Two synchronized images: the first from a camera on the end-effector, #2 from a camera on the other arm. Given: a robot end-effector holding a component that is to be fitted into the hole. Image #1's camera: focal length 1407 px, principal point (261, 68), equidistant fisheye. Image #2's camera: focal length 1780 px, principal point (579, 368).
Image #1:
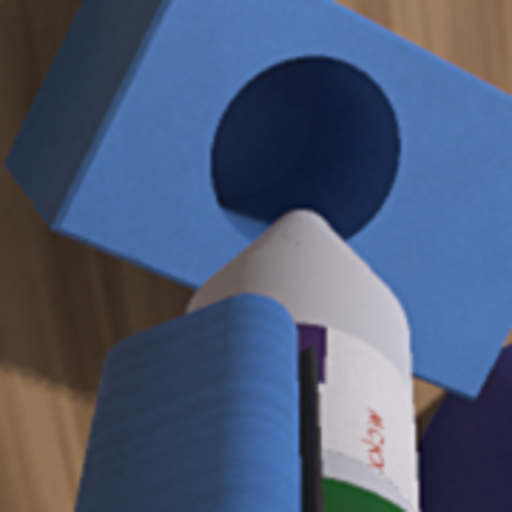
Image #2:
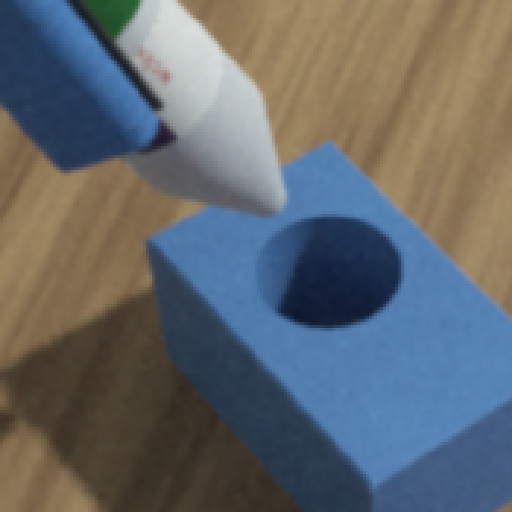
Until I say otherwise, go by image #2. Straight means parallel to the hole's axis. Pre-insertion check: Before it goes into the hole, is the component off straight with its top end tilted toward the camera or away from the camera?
Its top end is tilted 3.1° toward the camera.
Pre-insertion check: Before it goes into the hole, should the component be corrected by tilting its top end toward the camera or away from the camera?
Its top end should be tilted 3.1° away from the camera.
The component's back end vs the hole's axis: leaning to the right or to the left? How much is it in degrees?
left, 27.6°
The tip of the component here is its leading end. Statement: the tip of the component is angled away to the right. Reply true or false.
true
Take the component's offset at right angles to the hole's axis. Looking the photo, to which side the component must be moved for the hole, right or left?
Right
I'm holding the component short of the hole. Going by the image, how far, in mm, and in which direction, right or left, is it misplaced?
9 mm, left
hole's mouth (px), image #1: (307, 156)
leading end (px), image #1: (301, 231)
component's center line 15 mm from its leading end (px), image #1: (297, 306)
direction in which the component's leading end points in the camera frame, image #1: [0.05, -0.44, 0.89]
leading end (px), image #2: (270, 202)
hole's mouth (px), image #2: (328, 270)
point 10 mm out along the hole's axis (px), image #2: (326, 234)
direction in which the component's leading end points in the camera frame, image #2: [0.39, 0.45, 0.80]
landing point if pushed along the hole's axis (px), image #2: (278, 271)
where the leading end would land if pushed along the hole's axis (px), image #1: (248, 192)
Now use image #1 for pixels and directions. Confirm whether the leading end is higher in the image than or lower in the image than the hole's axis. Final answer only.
lower
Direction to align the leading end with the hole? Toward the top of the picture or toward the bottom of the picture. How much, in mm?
up, 4 mm
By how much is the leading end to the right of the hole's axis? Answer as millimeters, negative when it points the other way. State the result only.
-8
